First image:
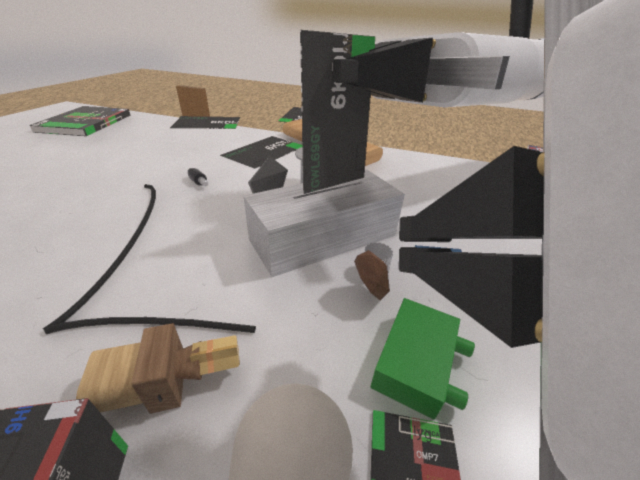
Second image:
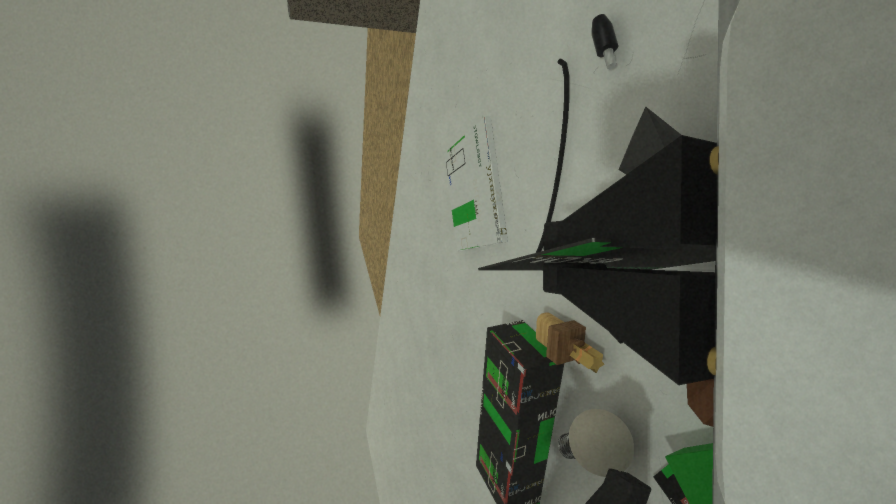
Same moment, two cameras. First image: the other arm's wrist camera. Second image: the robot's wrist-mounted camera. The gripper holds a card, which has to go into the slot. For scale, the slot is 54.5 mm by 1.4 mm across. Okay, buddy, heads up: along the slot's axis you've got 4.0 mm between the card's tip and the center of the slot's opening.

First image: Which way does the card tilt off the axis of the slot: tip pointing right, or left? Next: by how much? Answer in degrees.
2.3° right
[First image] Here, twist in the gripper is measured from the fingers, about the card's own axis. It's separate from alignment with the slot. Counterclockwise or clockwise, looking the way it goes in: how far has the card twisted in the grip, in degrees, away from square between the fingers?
counterclockwise, 9.4 degrees
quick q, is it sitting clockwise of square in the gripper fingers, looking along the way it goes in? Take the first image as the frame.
no
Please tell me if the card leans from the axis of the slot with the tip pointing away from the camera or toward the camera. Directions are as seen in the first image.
Toward
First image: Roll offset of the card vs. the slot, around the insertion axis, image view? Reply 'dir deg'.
ccw 9.4
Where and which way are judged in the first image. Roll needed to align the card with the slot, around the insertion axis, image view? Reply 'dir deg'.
cw 9.4
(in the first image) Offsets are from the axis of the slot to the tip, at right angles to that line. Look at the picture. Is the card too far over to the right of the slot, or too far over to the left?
right
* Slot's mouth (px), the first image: x=329, y=189
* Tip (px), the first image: x=335, y=185
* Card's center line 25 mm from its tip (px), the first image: x=337, y=147
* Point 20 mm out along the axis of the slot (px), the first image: x=331, y=162
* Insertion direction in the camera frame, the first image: [-0.04, 0.80, 0.60]
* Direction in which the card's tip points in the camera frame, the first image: [-0.01, 0.87, 0.49]
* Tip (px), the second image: x=707, y=261
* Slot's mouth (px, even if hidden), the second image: x=705, y=252
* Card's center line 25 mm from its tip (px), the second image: x=663, y=260
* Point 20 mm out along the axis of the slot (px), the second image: x=670, y=258
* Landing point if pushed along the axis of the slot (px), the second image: x=713, y=259
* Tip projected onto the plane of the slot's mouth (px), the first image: x=335, y=190
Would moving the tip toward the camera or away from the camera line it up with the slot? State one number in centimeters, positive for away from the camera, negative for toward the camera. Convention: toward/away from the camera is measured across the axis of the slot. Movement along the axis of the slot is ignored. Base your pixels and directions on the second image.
0.2
